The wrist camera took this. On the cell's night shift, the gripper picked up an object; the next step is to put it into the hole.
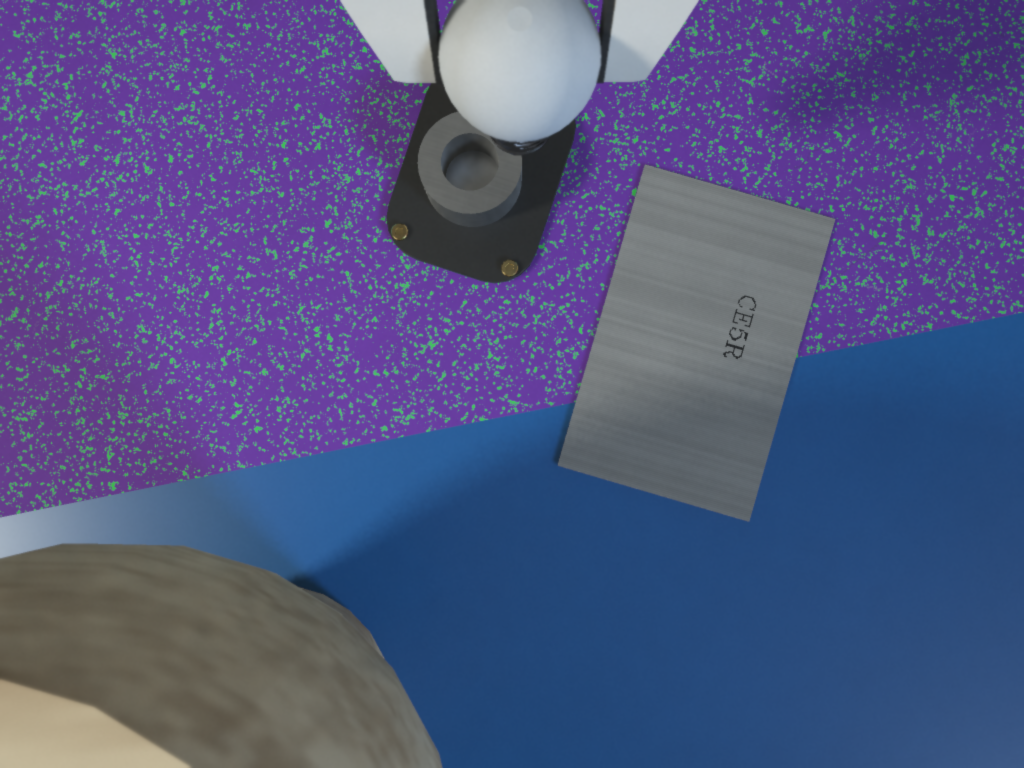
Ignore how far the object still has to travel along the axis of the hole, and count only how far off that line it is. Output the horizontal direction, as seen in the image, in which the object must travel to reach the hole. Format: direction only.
left
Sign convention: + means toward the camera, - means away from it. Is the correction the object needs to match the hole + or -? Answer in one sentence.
The correction is -.
